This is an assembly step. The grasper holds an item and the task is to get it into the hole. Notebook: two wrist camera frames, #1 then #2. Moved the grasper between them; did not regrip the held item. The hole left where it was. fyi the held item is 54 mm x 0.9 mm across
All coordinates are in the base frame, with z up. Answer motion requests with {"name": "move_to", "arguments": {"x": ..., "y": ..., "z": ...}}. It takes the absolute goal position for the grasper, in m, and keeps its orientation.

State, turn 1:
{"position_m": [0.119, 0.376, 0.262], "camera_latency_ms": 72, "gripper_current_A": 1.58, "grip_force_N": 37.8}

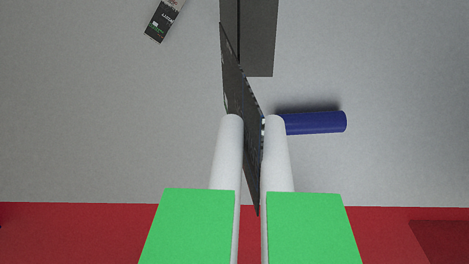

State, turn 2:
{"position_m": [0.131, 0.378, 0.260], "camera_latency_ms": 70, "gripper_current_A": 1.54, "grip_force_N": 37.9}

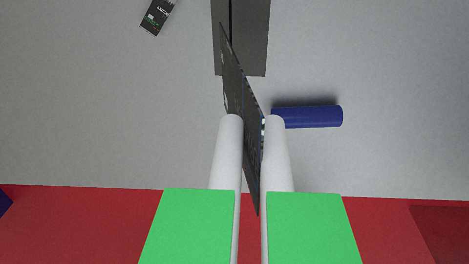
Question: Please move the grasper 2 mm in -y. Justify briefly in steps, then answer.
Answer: Now at [0.131, 0.378, 0.260]
Move by [0.000, -0.002, 0.000]
x: 0.131 + 0.000 = 0.131
y: 0.378 - 0.002 = 0.376
z: 0.260 + 0.000 = 0.260
Answer: {"name": "move_to", "arguments": {"x": 0.131, "y": 0.376, "z": 0.260}}
